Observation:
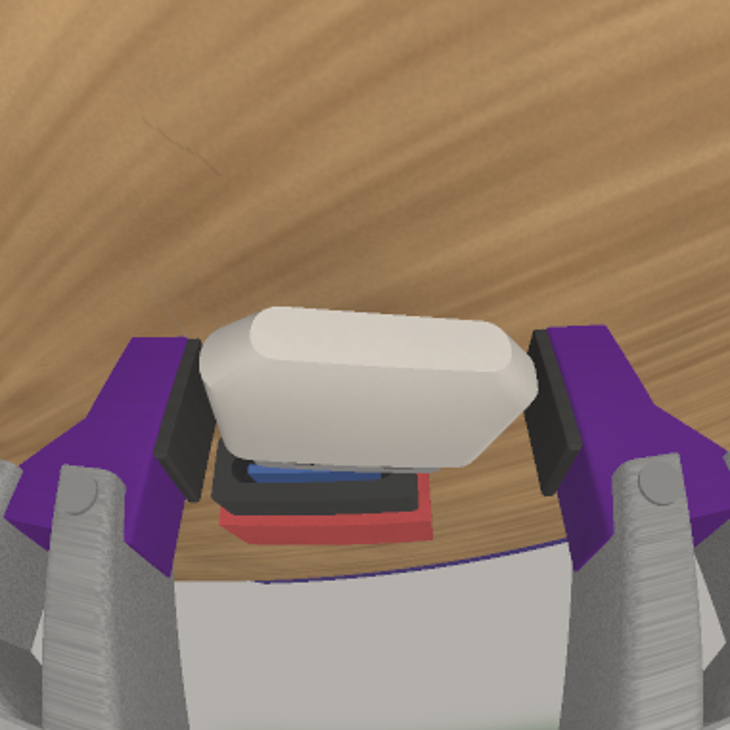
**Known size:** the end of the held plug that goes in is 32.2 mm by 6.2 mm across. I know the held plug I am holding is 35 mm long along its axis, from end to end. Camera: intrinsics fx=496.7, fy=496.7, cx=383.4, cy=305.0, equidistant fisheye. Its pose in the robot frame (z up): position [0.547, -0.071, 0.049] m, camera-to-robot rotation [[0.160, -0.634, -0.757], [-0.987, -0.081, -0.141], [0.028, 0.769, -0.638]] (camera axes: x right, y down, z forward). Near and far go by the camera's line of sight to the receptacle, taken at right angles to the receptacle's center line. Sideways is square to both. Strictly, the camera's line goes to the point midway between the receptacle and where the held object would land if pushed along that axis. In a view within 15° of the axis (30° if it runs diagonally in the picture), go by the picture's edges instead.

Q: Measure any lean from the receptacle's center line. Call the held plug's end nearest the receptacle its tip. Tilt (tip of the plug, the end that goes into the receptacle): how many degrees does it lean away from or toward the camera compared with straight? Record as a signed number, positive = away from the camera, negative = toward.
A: 11°
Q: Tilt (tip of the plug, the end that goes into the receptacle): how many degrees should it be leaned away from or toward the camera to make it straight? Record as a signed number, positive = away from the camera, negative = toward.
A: -11°
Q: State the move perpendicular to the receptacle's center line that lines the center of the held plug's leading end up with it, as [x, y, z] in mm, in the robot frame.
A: [-2.6, 9.6, -3.5]
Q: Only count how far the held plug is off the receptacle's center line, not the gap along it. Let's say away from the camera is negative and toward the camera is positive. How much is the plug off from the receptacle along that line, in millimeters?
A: +8 mm
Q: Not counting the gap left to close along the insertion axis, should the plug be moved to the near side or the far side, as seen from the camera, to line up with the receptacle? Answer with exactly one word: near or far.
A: far
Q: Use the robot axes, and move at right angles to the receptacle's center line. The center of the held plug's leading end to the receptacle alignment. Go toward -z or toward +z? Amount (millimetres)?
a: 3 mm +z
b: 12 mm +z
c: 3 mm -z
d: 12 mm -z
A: c
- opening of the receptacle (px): [310, 466]
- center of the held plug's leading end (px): [348, 453]
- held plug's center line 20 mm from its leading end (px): [365, 403]
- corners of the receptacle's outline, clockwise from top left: [234, 453], [392, 446], [394, 478], [230, 483]
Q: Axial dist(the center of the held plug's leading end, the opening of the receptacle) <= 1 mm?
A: no
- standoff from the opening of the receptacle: 14 mm
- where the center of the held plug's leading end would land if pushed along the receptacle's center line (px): [361, 481]
